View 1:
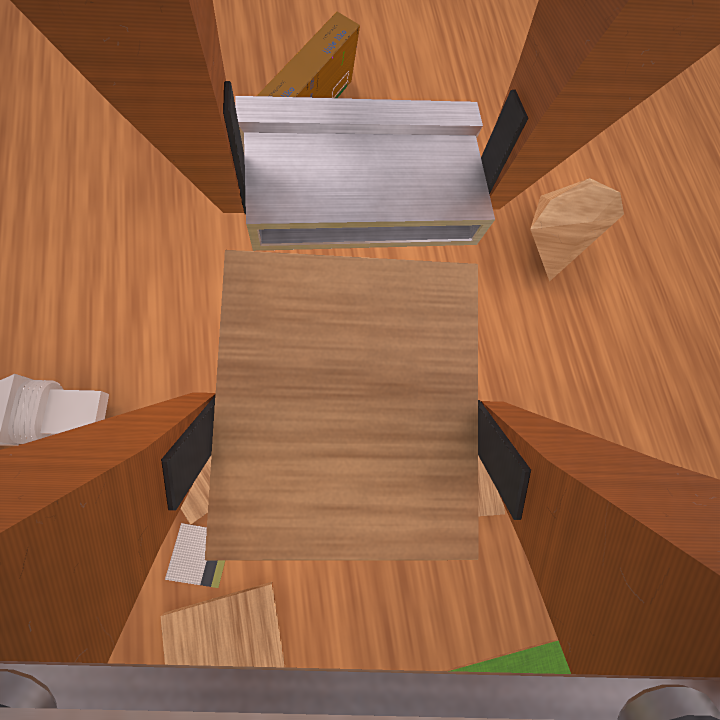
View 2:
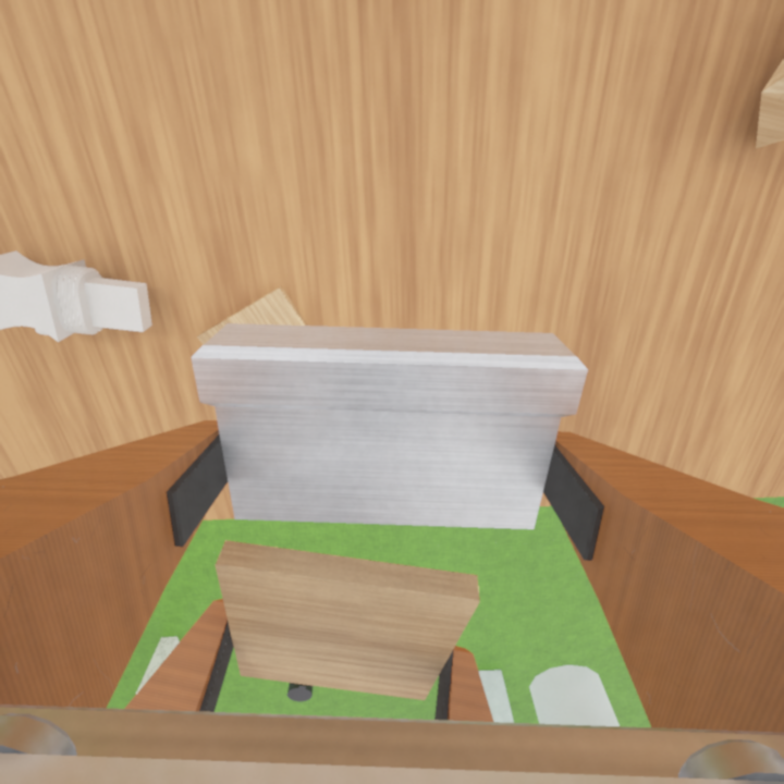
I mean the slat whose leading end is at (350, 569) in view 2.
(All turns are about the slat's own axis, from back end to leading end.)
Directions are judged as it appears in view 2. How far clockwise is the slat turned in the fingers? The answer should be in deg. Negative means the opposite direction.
-3.6
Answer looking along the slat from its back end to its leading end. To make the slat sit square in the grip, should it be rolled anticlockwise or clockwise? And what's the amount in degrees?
3.6 degrees anticlockwise
